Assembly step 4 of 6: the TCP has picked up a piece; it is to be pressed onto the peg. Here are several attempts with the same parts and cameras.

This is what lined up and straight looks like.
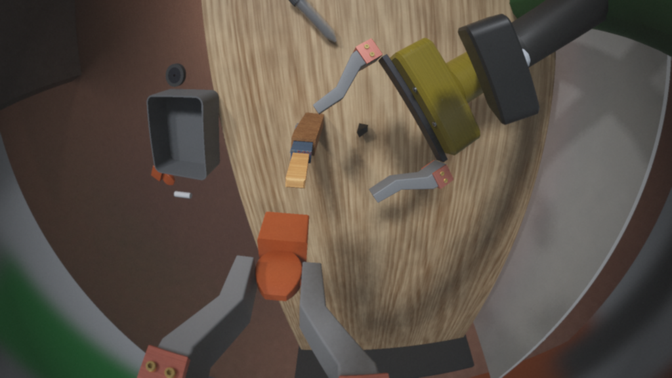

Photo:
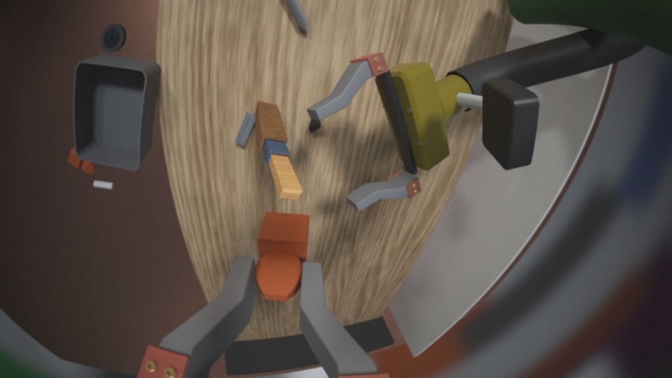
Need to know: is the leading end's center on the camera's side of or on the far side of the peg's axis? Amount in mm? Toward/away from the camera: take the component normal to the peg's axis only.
5.4 mm to the camera's side
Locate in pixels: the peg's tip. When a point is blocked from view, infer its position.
(291, 196)
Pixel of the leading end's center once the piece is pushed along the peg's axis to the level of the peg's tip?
(277, 194)
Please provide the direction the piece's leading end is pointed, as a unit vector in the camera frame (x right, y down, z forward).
[-0.04, -0.51, 0.86]

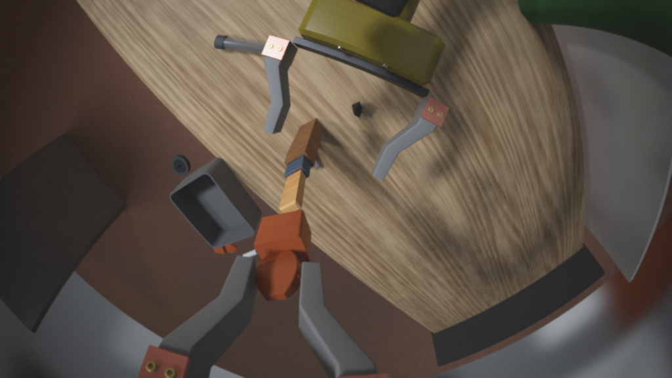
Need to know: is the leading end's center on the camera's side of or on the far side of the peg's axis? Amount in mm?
13.8 mm to the camera's side
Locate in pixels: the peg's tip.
(290, 209)
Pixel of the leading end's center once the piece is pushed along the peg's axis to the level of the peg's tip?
(292, 194)
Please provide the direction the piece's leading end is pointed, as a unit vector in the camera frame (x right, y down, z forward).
[-0.04, -0.51, 0.86]
